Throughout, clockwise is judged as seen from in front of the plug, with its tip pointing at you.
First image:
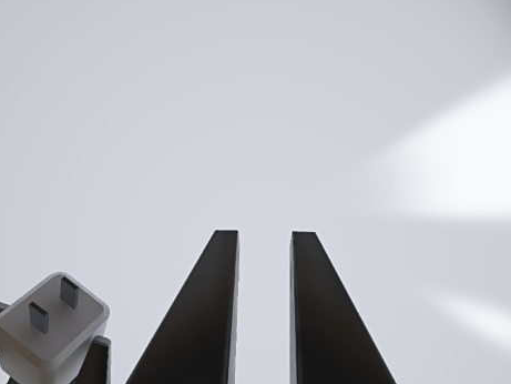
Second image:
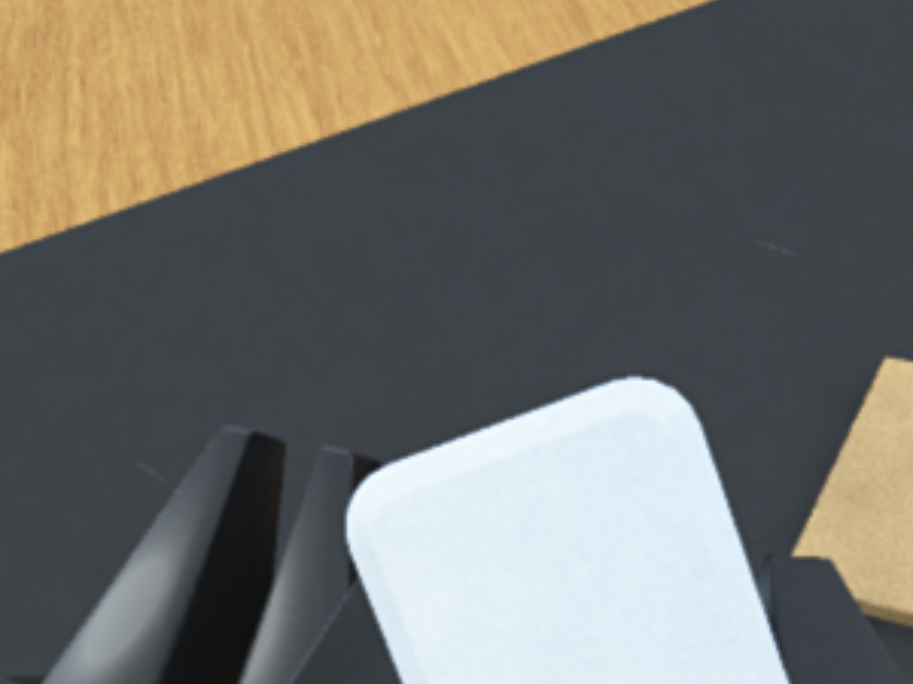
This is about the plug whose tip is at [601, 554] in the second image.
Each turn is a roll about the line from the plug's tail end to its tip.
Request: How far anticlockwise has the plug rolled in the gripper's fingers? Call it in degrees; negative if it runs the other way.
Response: -21
